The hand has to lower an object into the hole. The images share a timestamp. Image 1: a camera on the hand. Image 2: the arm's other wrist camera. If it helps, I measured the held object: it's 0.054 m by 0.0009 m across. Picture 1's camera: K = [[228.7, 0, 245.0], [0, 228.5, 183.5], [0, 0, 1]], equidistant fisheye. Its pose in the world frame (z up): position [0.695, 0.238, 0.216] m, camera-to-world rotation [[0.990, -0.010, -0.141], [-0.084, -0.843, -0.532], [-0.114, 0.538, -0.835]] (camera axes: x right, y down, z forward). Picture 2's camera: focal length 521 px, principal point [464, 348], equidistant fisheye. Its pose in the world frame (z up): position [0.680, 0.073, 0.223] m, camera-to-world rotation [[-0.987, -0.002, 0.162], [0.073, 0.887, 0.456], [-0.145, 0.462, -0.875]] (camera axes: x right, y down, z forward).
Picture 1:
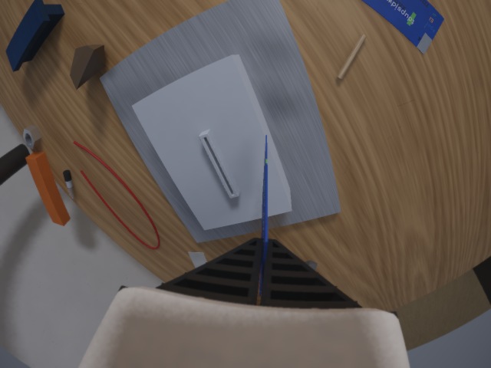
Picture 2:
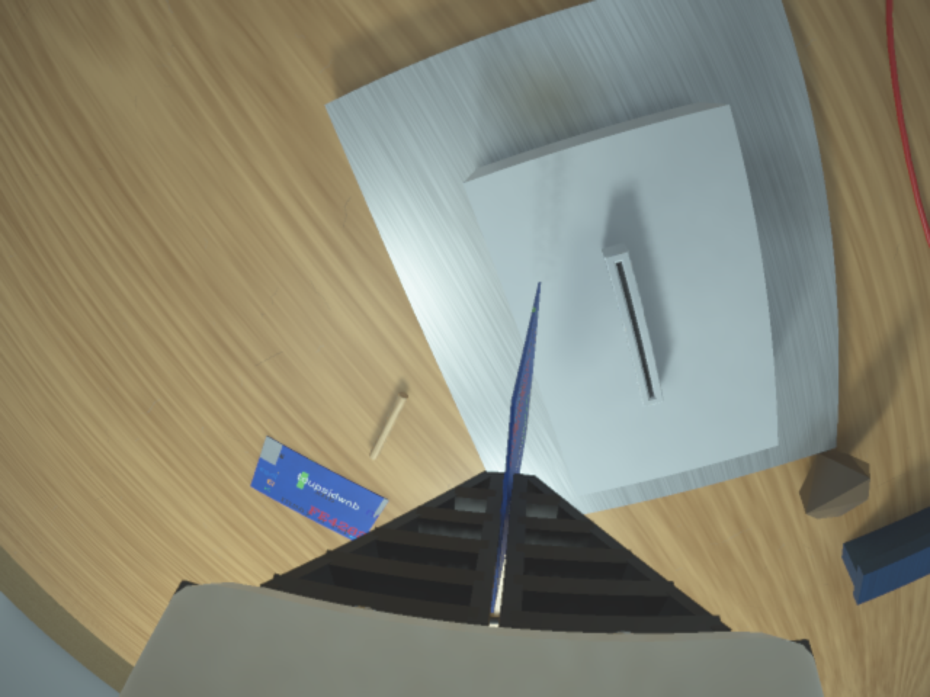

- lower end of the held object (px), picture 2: [533, 359]
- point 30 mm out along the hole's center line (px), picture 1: [210, 188]
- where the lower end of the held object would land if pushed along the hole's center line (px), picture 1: [265, 161]
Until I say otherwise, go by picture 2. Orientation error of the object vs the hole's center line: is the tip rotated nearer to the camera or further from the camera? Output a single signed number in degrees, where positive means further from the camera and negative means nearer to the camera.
+7
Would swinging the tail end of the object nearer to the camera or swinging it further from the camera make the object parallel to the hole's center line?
further
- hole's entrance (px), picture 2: [637, 334]
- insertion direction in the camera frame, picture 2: [0.14, -0.46, 0.88]
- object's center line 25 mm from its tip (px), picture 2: [527, 390]
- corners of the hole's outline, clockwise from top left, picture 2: [616, 264], [622, 262], [654, 396], [649, 398]
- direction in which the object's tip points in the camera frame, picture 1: [0.07, -0.63, 0.77]
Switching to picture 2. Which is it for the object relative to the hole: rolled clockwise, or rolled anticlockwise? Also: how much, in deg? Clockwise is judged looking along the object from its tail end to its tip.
22° clockwise
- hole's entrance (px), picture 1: [219, 168]
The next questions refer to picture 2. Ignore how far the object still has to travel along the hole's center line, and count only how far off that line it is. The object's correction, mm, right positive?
37.1 mm
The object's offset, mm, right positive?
-37.1 mm
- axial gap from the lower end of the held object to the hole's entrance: 9.5 mm
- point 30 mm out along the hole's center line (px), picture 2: [652, 378]
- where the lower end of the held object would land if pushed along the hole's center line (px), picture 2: [533, 346]
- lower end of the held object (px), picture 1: [264, 167]
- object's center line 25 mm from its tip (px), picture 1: [264, 189]
